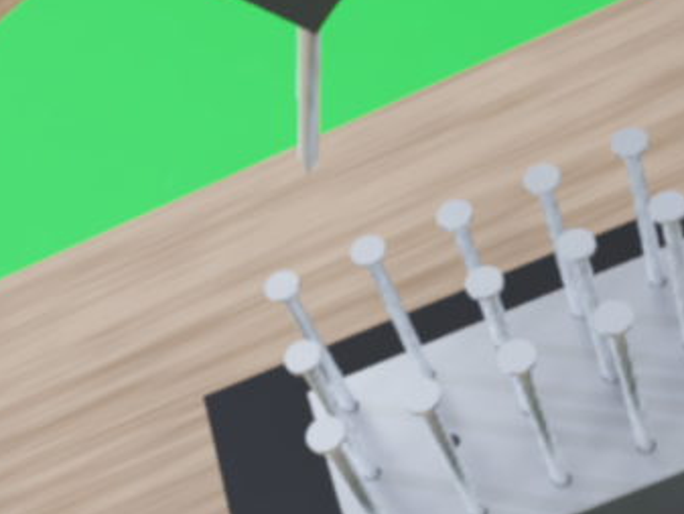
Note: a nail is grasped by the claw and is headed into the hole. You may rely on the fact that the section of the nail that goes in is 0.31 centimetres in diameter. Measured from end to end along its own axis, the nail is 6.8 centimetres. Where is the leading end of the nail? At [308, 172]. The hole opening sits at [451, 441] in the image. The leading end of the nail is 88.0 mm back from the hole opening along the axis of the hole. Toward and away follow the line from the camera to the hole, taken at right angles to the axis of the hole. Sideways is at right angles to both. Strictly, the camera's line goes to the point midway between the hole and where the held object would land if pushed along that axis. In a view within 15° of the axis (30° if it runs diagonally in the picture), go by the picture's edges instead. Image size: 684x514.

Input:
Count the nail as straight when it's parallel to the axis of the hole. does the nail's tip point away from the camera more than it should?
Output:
yes
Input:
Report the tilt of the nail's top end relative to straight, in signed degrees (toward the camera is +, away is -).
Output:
+15.6°
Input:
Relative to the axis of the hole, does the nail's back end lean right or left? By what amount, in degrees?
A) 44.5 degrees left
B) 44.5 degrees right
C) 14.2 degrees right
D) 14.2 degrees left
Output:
C
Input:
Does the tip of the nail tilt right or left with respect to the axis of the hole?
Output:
Left
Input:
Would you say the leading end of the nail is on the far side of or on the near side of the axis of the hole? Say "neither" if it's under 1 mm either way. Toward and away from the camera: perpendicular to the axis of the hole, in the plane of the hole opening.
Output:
Near side
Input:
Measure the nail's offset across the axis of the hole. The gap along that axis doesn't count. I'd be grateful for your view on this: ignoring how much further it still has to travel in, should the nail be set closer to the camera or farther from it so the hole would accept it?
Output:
farther
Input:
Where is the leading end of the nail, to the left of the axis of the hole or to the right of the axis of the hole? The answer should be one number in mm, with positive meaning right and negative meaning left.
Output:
-1.8
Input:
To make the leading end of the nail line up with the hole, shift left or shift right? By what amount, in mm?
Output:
Right, 1.8 mm
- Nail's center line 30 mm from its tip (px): [309, 46]
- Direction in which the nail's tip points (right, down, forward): [-0.04, 0.48, 0.87]
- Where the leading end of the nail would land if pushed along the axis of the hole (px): [447, 453]
